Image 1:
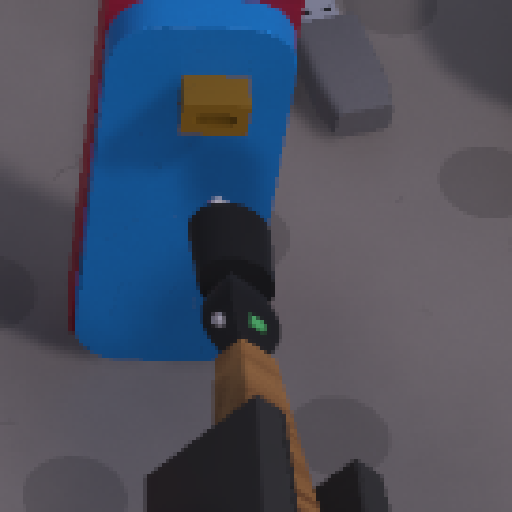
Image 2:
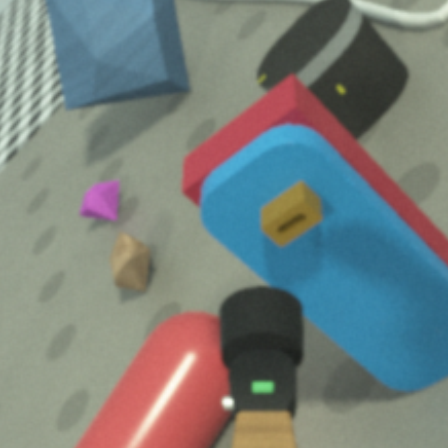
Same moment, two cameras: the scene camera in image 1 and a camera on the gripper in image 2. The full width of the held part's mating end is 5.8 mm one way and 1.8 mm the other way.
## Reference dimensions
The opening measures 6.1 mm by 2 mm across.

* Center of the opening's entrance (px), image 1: (215, 120)
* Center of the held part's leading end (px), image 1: (226, 208)
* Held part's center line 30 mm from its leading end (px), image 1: (246, 365)
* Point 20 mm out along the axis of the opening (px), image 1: (220, 224)
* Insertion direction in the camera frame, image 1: [0.03, -0.84, 0.53]
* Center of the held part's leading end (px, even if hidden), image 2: (260, 292)
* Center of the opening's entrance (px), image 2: (291, 224)
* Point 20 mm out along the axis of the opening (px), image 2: (297, 299)
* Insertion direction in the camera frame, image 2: [-0.01, -0.70, 0.72]
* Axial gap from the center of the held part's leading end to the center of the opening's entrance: 25.4 mm
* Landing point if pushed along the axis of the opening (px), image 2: (257, 195)
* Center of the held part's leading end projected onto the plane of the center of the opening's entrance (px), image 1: (219, 74)
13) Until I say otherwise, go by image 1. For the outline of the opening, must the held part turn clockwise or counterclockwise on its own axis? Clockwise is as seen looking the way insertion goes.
Counterclockwise
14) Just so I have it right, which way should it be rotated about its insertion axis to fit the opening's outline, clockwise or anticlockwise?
Anticlockwise
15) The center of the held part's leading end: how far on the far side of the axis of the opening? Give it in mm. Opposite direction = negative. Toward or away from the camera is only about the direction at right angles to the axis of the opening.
-8.9
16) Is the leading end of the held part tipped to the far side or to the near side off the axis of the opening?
Far side
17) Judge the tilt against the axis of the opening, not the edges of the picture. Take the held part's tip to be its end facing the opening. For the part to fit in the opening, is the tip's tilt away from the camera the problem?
Yes
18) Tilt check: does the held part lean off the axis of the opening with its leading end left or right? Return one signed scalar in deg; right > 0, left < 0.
-3
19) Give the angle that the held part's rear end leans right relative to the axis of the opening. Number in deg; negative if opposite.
3
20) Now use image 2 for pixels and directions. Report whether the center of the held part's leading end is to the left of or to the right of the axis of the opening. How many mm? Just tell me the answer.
Left, 5.7 mm
